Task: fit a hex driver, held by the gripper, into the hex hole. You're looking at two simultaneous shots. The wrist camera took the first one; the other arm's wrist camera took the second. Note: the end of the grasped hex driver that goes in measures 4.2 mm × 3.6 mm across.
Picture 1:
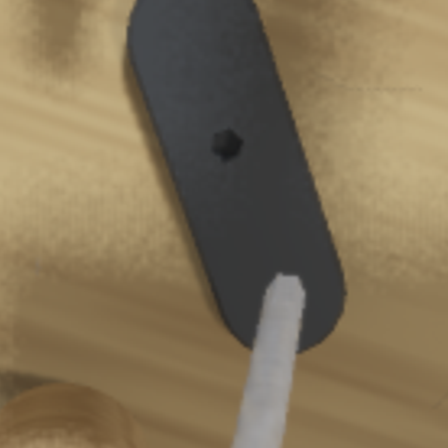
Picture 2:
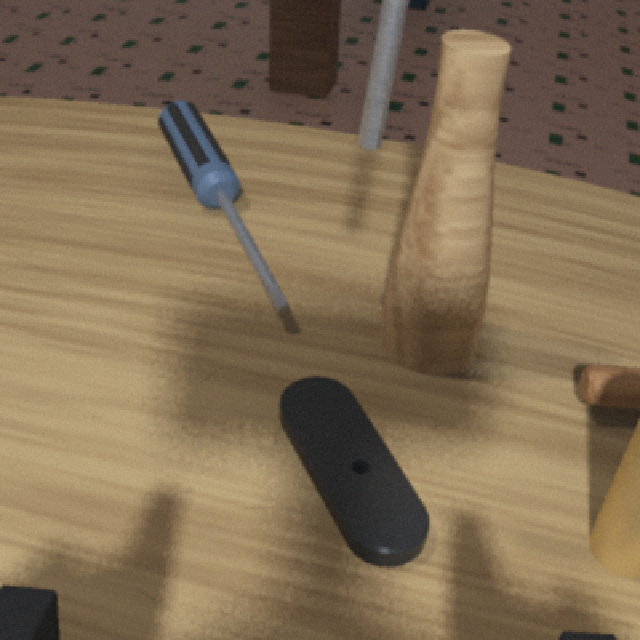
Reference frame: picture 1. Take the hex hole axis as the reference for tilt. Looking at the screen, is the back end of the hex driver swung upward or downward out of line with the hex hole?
downward
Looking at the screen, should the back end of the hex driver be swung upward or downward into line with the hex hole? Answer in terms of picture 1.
upward
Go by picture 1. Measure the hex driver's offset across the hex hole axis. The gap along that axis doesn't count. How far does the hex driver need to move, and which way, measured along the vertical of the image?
0.7 mm toward the bottom
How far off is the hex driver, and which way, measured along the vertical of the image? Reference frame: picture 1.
0.7 mm toward the top
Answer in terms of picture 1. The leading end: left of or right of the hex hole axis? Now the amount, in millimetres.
right, 5.5 mm
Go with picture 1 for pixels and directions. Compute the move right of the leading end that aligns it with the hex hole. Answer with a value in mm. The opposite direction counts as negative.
-5.5
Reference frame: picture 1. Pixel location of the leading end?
[285, 291]
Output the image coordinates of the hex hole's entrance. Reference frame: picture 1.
[226, 146]
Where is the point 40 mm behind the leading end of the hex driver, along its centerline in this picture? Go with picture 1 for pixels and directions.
[262, 416]
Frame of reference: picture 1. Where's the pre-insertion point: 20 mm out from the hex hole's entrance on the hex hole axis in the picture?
[228, 172]
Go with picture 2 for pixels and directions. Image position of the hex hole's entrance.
[360, 466]
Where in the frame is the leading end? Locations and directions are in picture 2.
[368, 146]
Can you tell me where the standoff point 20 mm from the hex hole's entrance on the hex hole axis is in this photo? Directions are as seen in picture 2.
[367, 410]
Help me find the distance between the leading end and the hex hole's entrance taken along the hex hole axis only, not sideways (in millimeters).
89.2 mm
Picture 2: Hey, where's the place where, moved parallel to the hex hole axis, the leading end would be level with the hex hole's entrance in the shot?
[339, 468]
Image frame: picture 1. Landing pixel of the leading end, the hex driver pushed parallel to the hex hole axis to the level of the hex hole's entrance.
[262, 141]
